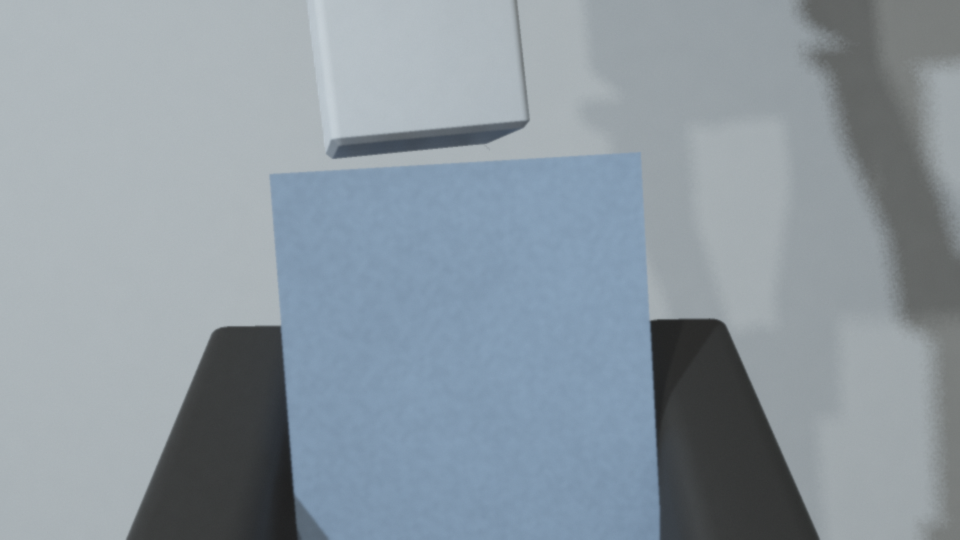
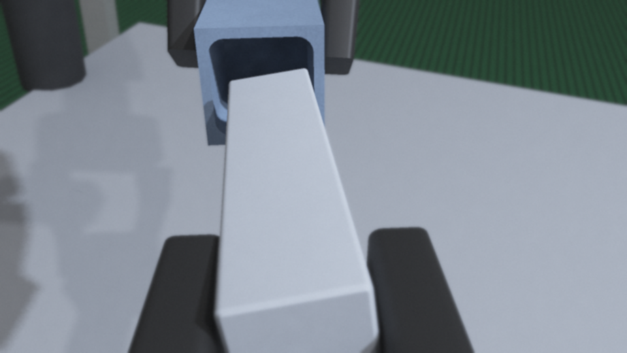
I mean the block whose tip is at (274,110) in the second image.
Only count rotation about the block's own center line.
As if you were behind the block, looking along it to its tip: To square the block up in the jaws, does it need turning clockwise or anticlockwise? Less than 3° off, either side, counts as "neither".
clockwise

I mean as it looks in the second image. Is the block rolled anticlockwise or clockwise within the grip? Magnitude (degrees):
7° anticlockwise

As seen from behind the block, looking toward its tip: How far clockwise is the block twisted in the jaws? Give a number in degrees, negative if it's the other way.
-7

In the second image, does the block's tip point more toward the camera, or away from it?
away
